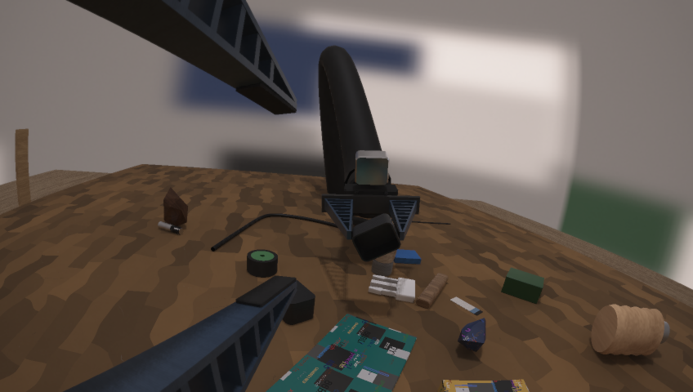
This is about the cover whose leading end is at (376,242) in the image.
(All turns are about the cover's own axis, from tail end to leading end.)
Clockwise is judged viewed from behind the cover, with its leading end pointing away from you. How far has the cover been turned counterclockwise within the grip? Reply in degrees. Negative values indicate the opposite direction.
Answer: -26
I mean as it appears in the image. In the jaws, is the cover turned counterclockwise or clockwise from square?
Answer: counterclockwise
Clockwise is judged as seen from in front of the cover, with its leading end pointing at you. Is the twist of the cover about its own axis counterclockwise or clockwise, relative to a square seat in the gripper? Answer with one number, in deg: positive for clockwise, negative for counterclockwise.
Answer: -26
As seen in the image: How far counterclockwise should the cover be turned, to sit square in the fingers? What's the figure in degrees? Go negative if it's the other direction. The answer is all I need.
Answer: -26
